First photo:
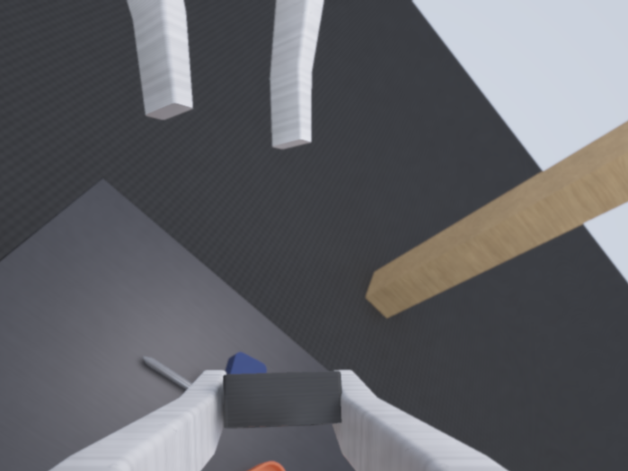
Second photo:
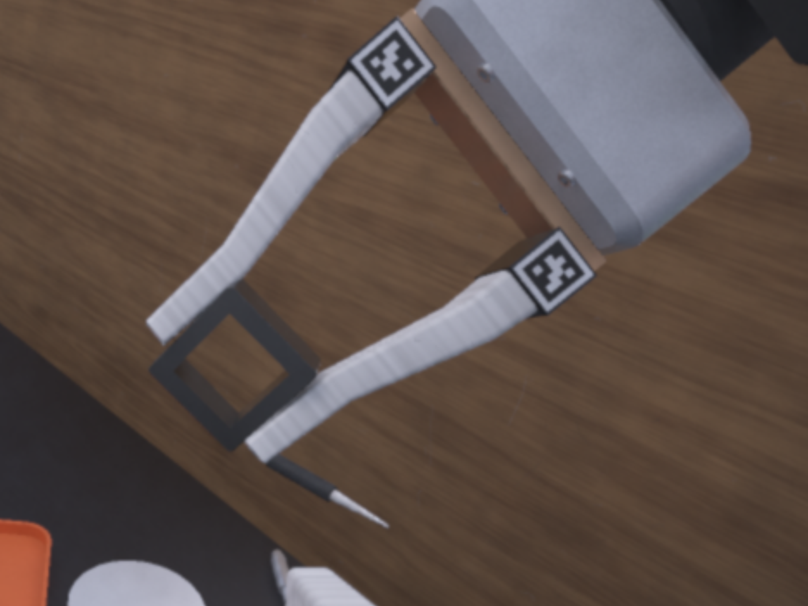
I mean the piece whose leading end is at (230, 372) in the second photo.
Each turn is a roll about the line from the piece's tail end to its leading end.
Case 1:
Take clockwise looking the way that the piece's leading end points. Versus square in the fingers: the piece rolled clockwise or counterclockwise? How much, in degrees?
Clockwise, 5°
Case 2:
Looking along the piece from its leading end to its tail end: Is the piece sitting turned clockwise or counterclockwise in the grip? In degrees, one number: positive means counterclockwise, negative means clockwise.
5
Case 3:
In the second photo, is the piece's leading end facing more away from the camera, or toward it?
Toward
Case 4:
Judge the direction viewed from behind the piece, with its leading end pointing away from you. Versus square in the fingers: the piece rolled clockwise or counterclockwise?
Clockwise
